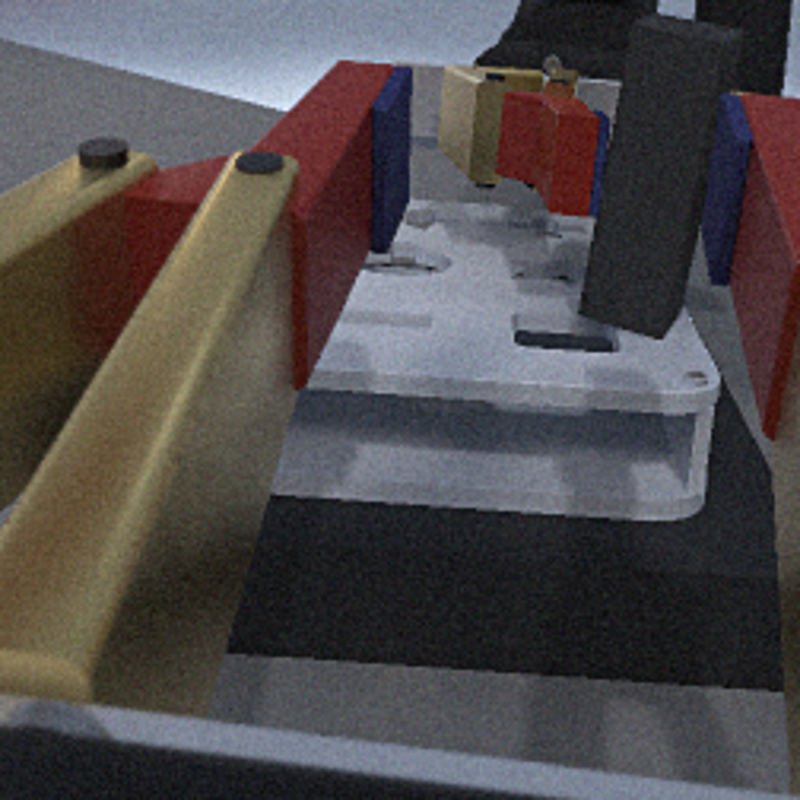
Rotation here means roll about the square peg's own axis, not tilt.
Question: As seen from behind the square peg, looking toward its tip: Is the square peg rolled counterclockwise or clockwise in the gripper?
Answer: clockwise
